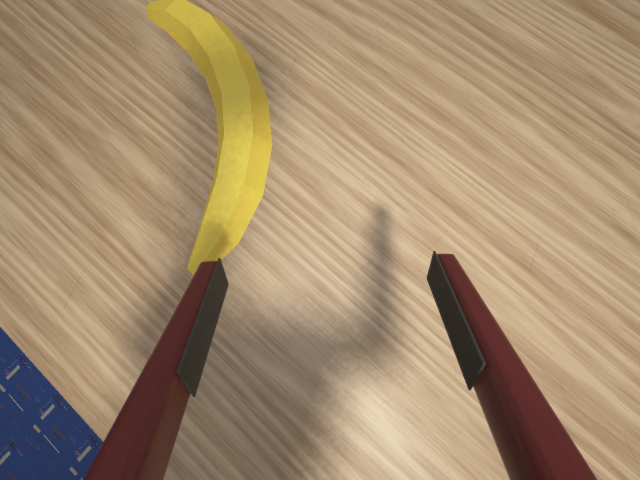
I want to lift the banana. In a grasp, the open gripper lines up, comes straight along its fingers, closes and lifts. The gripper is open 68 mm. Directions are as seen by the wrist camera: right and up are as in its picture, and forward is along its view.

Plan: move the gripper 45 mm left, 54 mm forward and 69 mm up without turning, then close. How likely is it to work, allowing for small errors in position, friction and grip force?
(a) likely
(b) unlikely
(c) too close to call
c

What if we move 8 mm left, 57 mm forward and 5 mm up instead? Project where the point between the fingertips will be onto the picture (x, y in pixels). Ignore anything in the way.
(307, 247)

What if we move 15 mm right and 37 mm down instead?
(370, 378)

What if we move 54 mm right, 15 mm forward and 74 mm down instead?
(468, 459)

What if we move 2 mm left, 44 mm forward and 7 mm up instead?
(321, 245)

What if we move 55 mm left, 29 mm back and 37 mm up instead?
(98, 124)

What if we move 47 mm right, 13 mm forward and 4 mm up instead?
(450, 254)

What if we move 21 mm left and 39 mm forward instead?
(279, 260)

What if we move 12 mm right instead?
(363, 268)
